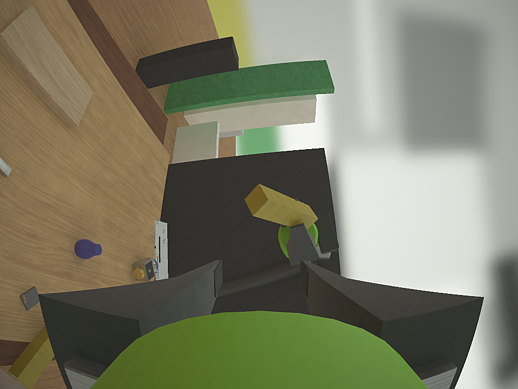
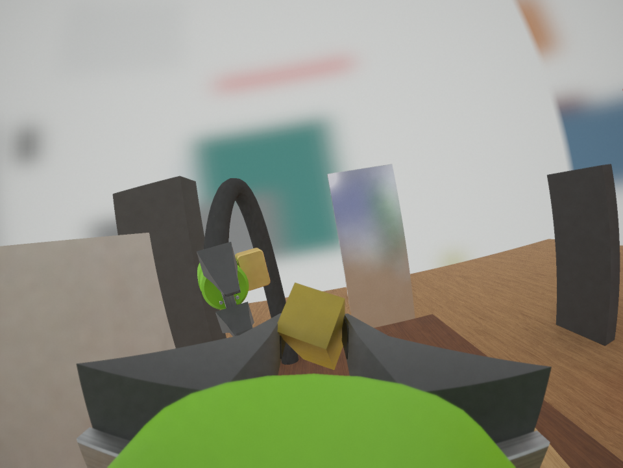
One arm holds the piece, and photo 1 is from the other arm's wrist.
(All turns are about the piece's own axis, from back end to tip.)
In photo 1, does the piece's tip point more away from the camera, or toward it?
Toward

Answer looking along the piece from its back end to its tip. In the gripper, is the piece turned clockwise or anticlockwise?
Clockwise
